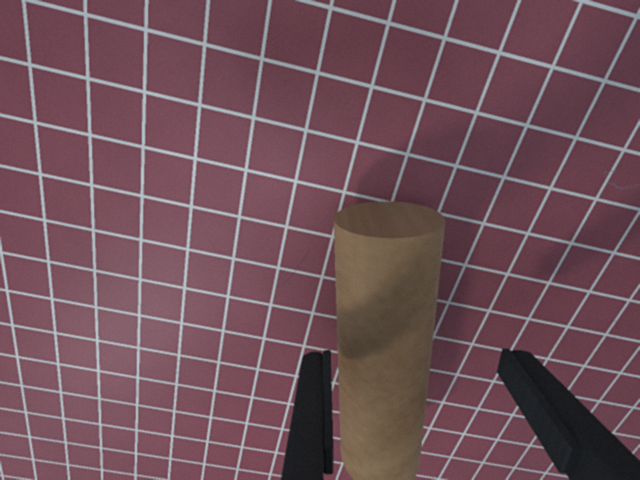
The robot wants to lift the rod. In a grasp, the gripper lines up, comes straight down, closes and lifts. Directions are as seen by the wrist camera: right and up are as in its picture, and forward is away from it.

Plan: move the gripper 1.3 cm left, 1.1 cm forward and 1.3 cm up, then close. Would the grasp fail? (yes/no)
no

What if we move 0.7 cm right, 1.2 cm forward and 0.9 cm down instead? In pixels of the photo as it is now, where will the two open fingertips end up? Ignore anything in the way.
(349, 375) and (499, 374)
